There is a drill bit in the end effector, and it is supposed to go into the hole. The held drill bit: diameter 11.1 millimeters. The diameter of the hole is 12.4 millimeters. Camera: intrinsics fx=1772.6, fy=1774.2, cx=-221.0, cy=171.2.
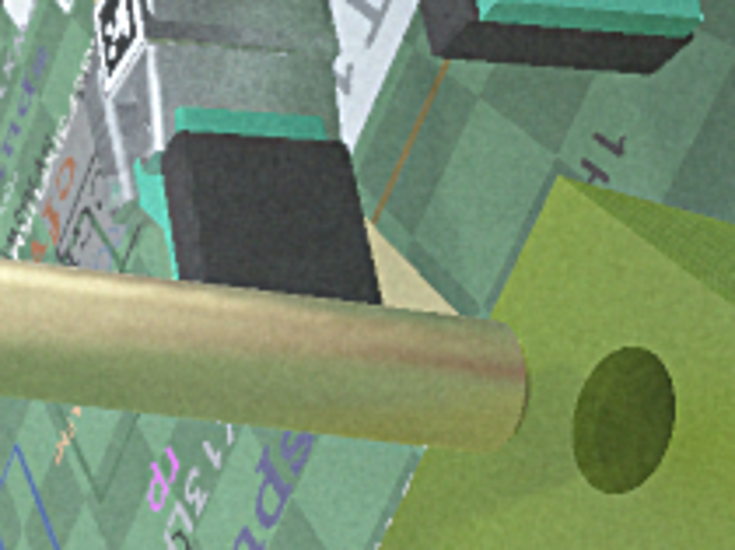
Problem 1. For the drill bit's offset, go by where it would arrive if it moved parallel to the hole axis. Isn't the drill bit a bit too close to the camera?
No
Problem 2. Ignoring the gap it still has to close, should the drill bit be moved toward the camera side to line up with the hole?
Yes
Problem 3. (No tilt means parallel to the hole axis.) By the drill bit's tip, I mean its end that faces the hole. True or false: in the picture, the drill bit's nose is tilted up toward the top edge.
True
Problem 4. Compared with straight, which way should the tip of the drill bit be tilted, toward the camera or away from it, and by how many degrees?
Away from the camera, 4.8°
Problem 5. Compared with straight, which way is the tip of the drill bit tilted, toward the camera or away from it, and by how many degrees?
Toward the camera, 4.8°
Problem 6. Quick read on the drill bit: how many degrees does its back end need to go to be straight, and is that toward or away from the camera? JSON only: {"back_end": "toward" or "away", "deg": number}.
{"back_end": "toward", "deg": 4.8}
